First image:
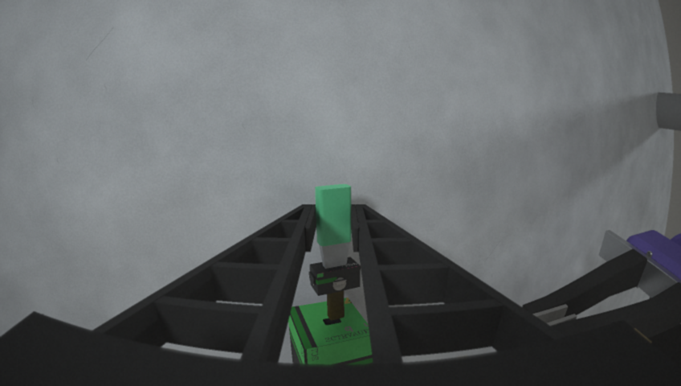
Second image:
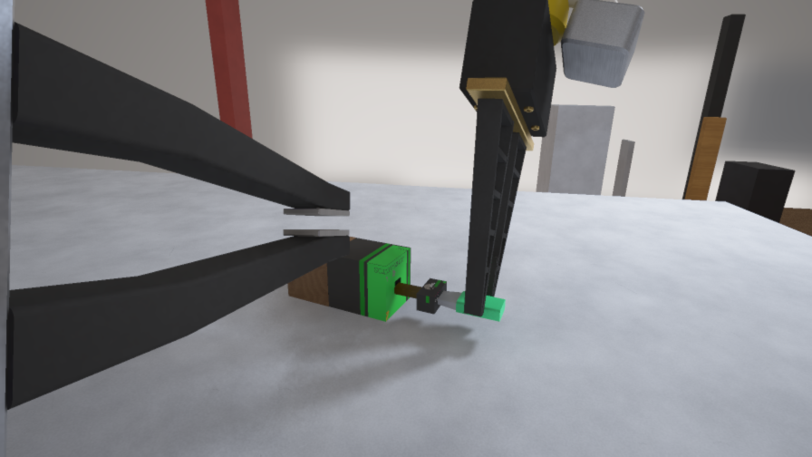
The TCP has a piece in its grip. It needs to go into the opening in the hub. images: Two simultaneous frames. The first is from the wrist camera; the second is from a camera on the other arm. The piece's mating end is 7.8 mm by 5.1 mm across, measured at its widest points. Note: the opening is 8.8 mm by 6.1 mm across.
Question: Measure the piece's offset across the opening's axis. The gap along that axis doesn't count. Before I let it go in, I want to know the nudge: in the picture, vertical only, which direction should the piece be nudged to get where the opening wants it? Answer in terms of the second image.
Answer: Up

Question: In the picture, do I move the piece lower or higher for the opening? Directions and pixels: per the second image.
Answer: Move it higher in the picture.

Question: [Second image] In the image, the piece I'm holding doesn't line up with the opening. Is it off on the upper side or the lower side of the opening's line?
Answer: lower

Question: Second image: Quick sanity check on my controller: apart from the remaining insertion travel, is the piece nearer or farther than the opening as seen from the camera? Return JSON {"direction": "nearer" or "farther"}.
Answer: {"direction": "nearer"}

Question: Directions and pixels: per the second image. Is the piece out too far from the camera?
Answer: No

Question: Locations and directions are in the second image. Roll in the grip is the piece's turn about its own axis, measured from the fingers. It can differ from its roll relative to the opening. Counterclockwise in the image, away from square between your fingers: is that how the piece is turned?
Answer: Yes

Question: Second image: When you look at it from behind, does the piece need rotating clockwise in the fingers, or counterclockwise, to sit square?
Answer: clockwise
